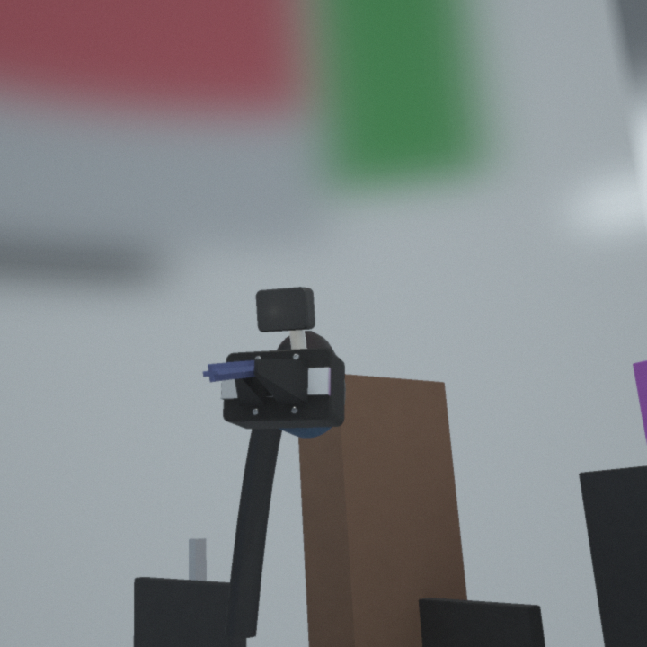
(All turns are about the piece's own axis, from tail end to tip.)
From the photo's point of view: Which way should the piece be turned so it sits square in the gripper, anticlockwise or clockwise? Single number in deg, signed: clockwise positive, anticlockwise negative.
5
